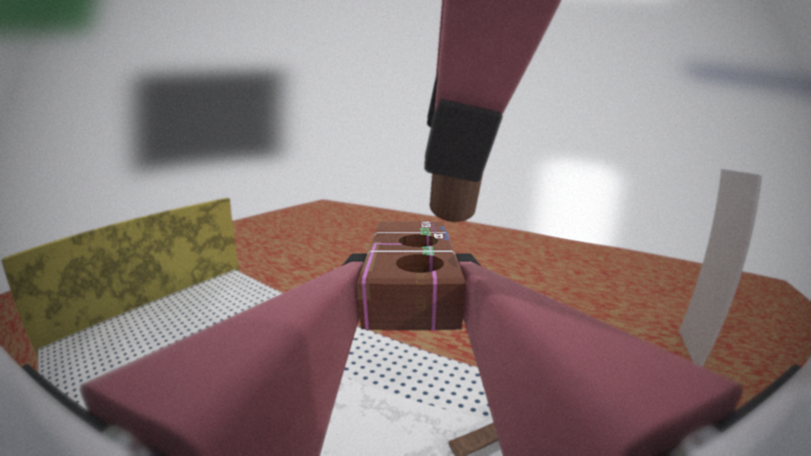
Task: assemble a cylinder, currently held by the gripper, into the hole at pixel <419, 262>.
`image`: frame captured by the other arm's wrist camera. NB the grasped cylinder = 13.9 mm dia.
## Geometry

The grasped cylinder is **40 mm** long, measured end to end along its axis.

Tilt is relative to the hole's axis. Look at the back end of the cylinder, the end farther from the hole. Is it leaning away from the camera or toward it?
Toward it
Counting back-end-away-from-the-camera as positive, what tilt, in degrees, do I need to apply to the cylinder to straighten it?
27 degrees
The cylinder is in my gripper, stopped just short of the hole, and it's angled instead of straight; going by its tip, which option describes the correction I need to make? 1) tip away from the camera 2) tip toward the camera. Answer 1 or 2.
2
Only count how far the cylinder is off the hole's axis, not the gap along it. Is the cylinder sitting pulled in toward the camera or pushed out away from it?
Pushed out away from the camera, 6.0 mm.
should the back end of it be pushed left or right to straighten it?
left
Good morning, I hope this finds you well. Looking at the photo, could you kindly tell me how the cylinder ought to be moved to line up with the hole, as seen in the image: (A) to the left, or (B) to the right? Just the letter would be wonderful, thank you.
A
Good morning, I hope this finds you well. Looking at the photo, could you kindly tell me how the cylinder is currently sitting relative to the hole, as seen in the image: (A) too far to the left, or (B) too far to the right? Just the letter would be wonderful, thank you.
B
